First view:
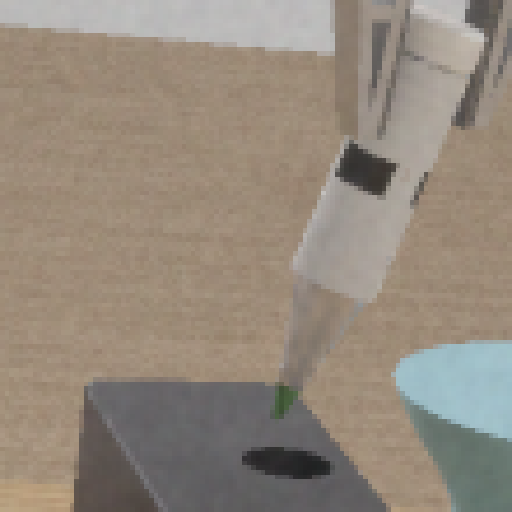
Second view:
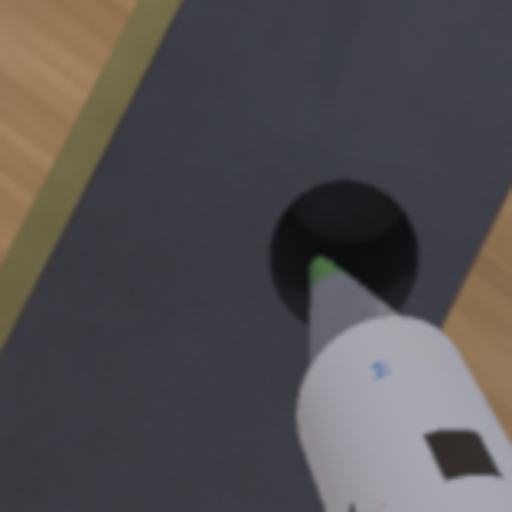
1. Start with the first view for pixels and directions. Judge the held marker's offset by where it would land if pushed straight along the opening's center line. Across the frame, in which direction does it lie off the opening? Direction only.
left
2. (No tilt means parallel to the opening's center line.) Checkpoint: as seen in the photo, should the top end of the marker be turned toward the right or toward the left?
left
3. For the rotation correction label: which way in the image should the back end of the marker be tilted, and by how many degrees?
Left, 16°
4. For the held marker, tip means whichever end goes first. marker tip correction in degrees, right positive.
16
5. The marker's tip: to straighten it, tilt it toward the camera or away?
Away, by 4°.
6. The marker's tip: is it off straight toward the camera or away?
Toward, by 4°.
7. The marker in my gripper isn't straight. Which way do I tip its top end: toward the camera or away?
Toward the camera.
